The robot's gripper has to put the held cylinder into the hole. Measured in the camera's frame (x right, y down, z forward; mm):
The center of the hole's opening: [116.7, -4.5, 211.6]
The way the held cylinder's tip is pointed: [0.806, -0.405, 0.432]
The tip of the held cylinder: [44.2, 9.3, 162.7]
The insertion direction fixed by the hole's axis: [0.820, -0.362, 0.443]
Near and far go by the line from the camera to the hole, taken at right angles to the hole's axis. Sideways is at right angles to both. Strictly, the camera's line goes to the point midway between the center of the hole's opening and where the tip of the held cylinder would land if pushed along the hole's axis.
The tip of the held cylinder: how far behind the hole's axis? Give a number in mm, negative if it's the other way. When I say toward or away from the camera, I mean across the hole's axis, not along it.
-15.6

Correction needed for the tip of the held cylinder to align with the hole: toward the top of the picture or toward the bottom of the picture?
Down

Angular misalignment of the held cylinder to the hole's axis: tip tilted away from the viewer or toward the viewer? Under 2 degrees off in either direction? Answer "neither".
neither

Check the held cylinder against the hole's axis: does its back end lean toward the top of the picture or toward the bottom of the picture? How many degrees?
2 degrees down
